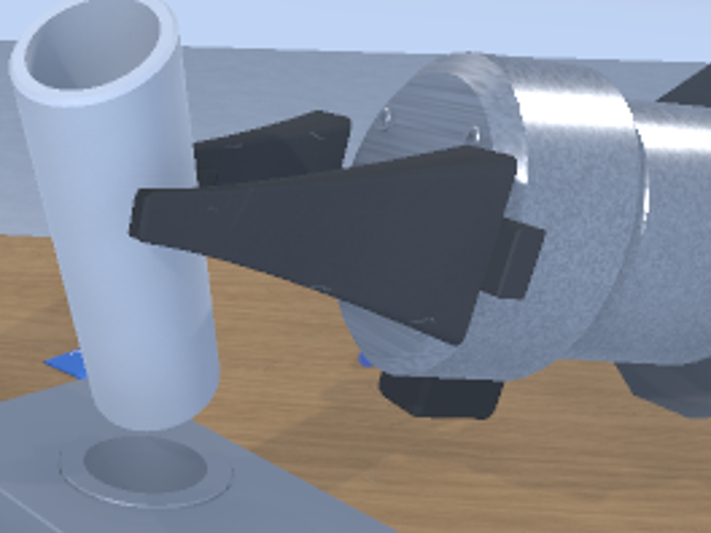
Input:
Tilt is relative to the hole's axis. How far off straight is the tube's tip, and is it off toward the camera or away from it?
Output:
26.9°, away from the camera
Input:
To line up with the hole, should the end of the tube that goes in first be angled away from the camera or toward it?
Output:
toward
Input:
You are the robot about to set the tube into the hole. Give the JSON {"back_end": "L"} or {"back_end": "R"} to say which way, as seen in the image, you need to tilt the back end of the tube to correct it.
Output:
{"back_end": "R"}
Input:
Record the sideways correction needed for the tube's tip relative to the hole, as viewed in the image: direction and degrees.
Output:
Left, 11.4°
